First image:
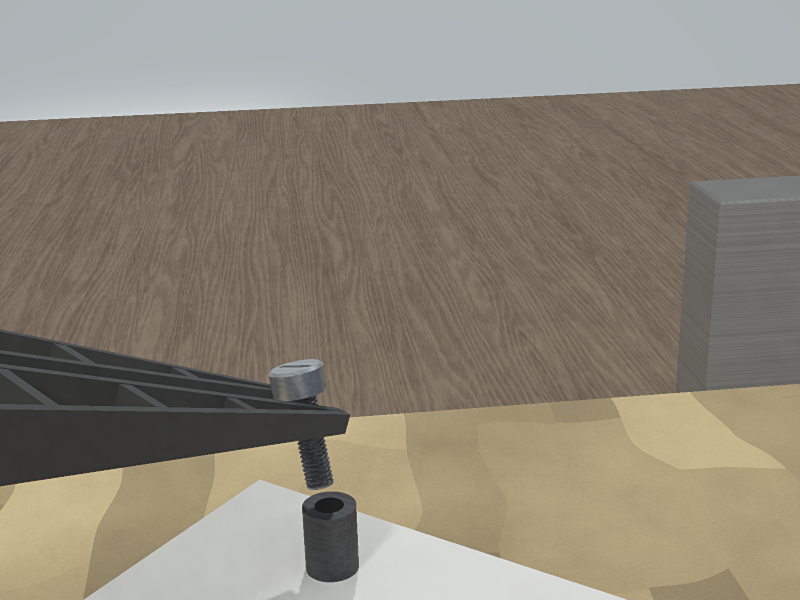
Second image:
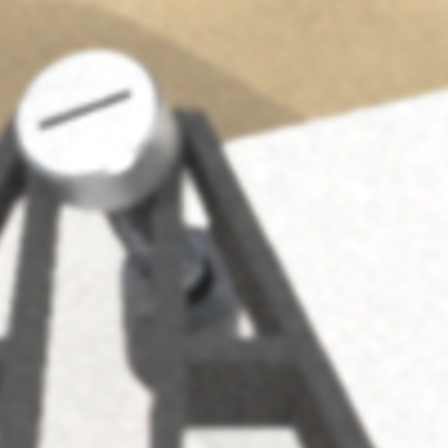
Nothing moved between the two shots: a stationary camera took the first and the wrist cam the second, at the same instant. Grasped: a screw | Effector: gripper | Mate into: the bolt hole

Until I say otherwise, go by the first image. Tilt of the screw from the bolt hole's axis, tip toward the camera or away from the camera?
toward

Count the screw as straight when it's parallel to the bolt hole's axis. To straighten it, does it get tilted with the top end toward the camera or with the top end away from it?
Top toward

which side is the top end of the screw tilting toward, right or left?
left

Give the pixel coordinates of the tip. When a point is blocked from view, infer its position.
[320, 485]

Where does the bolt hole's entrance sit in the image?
[329, 505]

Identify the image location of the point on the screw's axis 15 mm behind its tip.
[305, 416]

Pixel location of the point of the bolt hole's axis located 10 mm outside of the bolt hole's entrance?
[326, 463]

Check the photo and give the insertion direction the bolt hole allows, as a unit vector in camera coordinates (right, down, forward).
[0.03, 0.93, 0.35]

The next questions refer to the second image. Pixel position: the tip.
[171, 264]

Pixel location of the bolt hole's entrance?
[181, 277]

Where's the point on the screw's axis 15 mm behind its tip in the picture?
[124, 180]

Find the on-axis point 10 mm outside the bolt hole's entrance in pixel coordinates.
[181, 224]

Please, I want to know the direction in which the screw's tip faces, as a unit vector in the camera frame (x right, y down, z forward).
[0.25, 0.54, 0.81]

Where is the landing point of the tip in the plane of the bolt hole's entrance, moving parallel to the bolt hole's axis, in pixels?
[171, 290]

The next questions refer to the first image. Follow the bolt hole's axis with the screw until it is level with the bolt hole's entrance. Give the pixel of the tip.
[321, 505]

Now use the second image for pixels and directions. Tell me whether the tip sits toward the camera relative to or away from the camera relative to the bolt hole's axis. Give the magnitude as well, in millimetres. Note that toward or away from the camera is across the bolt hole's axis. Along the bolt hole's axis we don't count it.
1.3 mm toward
